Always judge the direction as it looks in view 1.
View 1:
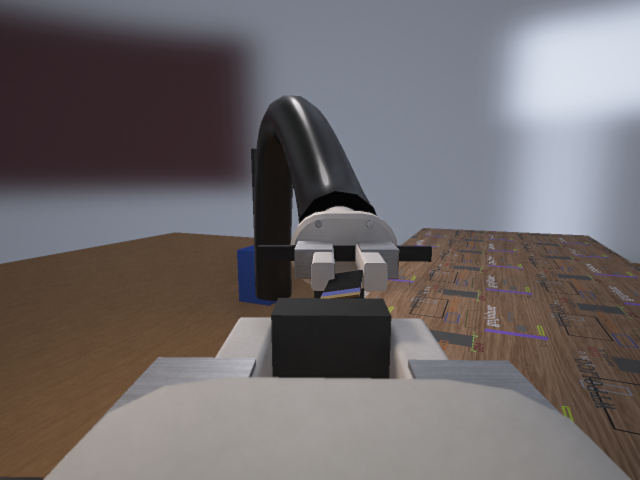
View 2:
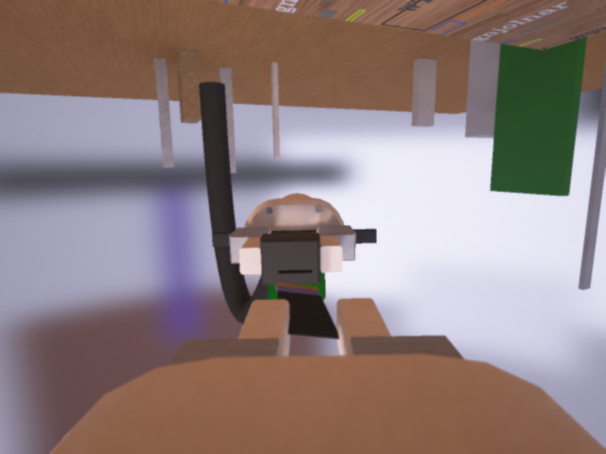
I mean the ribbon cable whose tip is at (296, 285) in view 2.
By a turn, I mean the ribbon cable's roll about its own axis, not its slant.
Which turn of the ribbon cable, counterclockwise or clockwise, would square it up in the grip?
clockwise
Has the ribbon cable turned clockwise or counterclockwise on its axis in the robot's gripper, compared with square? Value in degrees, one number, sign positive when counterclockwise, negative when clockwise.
11
